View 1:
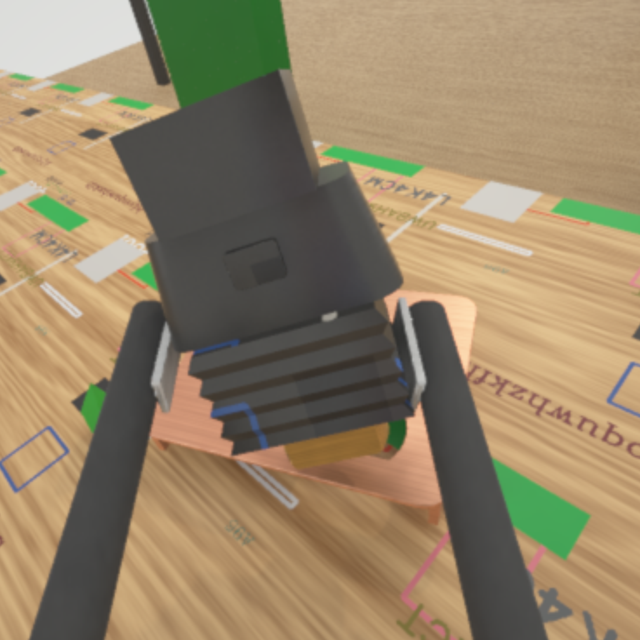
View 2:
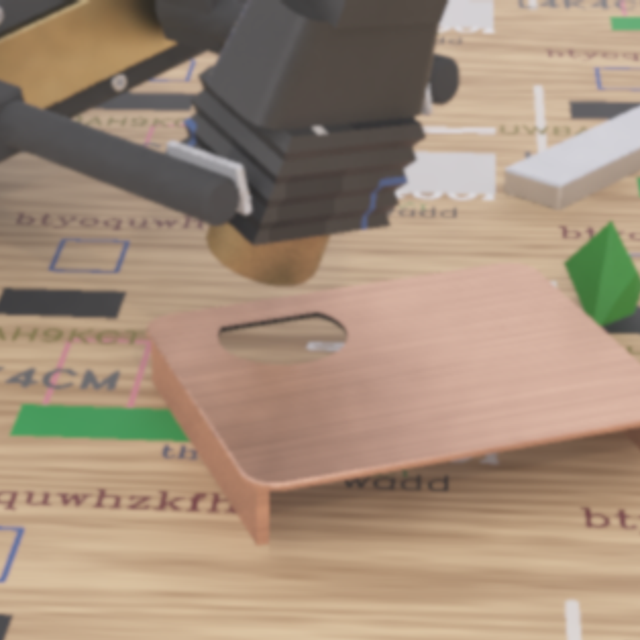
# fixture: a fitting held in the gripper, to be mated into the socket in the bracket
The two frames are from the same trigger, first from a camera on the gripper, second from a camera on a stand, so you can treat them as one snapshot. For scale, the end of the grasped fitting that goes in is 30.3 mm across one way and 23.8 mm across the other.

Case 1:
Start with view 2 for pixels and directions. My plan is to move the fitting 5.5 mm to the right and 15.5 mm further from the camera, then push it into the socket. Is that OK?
Not yet. That move goes the wrong way. Swing the fitting's top 18° to the left and 6° further from the camera, pivoting on its bottom. Twist it 21° clockwise, as seen from its top. Move the fitting 5.5 mm to the right and 15.5 mm nearer to the camera. Then slide it straight in.
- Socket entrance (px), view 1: (356, 425)
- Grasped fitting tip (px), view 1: (338, 441)
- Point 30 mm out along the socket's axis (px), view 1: (348, 365)
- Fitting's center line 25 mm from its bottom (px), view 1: (311, 371)
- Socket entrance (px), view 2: (282, 335)
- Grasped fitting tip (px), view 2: (260, 254)
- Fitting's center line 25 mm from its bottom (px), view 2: (290, 170)
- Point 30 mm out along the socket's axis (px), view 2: (282, 224)
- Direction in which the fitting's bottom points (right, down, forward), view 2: [-0.29, 0.75, 0.60]
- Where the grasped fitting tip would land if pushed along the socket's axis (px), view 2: (261, 309)
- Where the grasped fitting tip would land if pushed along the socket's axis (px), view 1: (343, 468)

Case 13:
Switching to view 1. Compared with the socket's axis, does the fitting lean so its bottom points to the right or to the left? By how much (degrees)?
9° right

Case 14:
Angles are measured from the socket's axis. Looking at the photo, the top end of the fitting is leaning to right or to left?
left

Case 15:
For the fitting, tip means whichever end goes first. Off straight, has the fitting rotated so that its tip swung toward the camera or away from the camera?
Toward the camera

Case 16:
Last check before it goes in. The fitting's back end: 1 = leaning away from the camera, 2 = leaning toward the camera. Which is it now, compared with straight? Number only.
1
